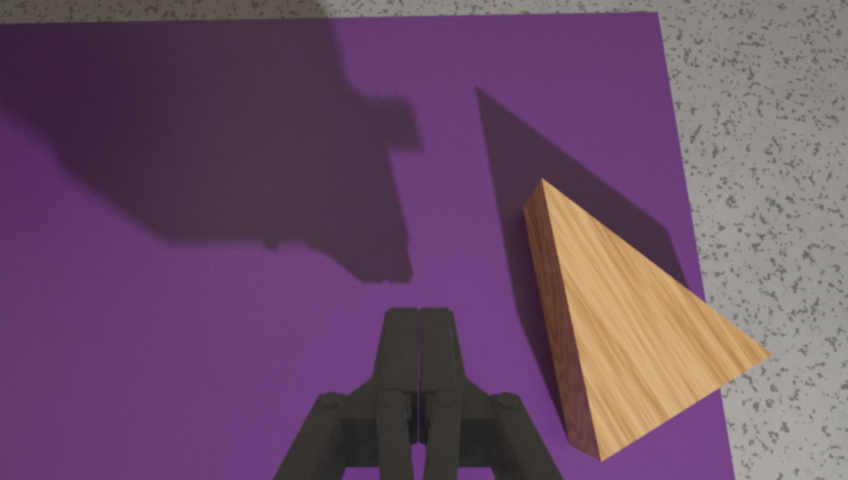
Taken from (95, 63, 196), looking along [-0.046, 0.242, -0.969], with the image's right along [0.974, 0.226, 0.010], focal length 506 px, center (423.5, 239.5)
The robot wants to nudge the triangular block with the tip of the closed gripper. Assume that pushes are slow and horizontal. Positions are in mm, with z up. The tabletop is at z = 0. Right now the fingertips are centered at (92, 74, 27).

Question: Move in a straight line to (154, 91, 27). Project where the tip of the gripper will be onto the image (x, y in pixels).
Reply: (612, 327)

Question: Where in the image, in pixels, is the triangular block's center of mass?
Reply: (617, 328)

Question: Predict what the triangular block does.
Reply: It slides along with almost no turn.

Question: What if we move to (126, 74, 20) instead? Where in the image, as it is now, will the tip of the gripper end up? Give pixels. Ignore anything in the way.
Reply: (515, 357)
